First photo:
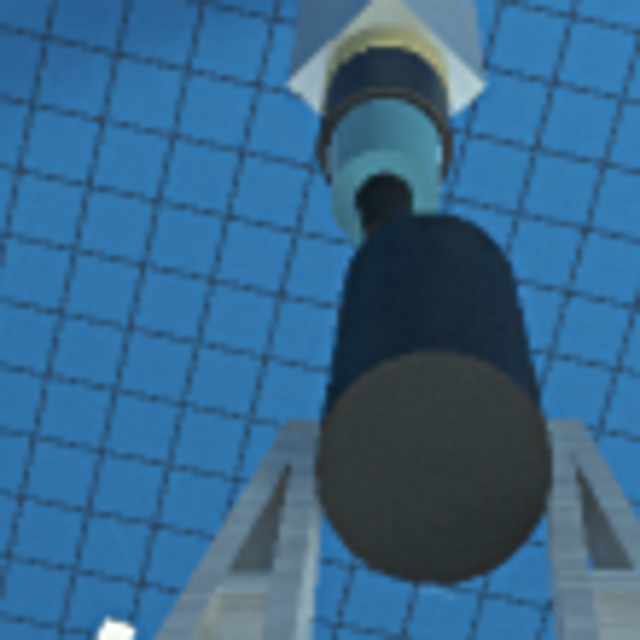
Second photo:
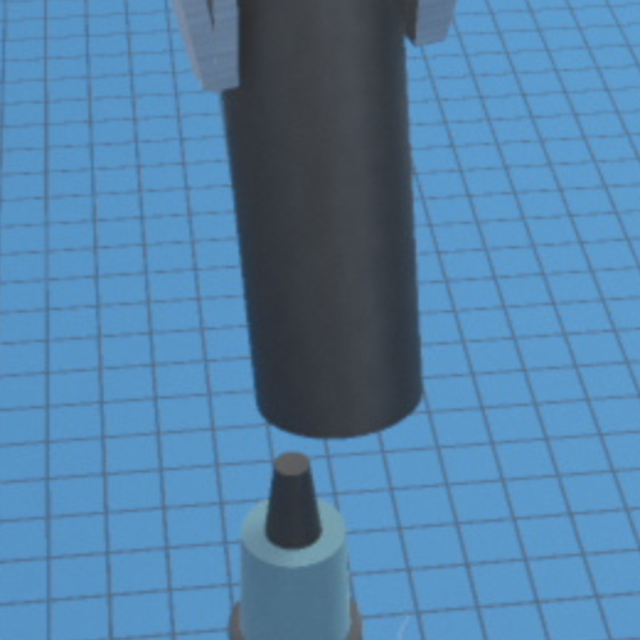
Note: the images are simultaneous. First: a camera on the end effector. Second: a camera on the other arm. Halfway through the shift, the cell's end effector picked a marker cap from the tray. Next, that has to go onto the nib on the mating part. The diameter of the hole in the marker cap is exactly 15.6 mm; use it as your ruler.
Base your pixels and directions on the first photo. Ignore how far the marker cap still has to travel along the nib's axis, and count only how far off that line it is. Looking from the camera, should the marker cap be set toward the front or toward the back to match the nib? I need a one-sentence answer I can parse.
It should be set toward the front.

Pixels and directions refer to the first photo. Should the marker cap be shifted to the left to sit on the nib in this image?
Yes

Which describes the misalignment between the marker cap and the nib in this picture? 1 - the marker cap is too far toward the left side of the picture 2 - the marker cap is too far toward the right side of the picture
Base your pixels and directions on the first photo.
2

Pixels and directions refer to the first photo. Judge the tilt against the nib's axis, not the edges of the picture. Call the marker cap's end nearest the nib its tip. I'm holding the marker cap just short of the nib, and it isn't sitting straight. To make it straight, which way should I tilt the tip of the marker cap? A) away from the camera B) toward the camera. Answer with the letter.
B

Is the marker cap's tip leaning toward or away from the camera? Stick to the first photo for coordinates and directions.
It's leaning away from the camera.
